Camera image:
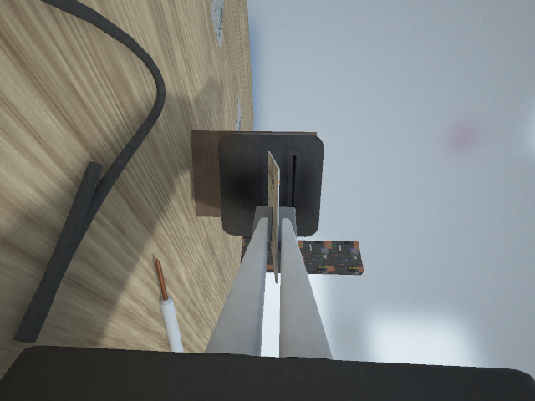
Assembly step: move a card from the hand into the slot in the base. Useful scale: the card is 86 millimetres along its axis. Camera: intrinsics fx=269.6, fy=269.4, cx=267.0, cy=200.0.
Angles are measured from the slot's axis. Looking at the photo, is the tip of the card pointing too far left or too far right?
It's pointing too far left.
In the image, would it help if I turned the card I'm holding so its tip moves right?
Yes
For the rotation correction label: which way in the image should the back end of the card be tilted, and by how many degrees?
Left, 4°
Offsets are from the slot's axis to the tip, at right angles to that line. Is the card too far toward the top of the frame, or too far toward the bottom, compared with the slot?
Too far toward the top
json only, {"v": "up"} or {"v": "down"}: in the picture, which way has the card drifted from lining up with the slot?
{"v": "up"}
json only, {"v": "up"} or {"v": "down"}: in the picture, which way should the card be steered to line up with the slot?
{"v": "down"}
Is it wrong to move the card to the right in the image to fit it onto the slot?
No
